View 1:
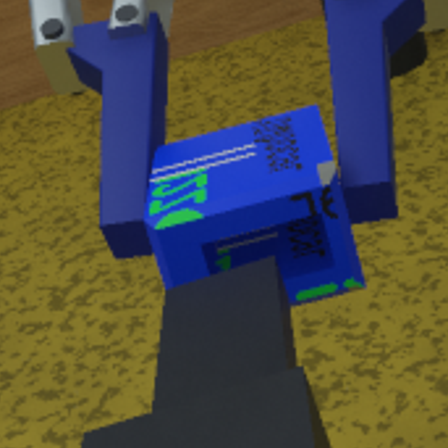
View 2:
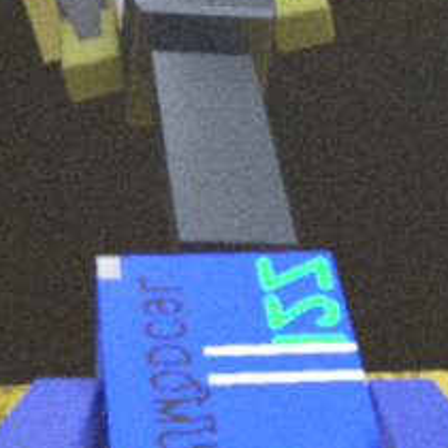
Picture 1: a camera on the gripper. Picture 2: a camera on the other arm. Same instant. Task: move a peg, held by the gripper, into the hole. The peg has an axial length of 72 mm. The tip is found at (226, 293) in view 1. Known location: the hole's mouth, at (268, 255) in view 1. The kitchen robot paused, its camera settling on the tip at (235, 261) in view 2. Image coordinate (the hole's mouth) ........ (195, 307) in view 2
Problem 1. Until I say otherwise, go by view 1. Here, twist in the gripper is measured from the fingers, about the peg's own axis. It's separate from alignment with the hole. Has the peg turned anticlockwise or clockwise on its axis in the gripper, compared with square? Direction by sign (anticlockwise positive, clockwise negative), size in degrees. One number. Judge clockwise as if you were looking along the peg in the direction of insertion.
18
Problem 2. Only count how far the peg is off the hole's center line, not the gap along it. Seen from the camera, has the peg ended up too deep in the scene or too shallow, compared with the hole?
Too deep
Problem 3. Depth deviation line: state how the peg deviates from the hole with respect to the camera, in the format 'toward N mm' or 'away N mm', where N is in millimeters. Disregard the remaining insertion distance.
away 1.5 mm
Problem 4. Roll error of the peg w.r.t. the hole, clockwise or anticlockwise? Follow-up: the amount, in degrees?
3° anticlockwise
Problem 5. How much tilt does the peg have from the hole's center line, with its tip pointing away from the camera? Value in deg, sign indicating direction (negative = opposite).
0
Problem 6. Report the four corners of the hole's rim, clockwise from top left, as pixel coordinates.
(200, 244), (321, 212), (335, 266), (216, 297)
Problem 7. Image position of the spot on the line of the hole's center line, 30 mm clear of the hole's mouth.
(277, 344)
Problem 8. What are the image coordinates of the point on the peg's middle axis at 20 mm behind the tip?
(227, 356)
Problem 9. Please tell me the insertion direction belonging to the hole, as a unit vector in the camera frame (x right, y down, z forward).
[-0.03, -0.33, 0.94]
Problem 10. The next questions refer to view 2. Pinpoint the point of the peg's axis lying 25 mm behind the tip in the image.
(216, 158)
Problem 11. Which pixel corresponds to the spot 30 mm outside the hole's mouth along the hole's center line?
(176, 176)
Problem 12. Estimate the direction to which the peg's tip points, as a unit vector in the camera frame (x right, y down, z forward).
[0.12, 0.67, -0.74]
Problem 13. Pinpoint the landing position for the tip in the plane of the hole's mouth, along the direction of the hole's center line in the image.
(244, 306)
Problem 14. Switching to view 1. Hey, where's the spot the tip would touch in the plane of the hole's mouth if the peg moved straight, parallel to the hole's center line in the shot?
(226, 267)
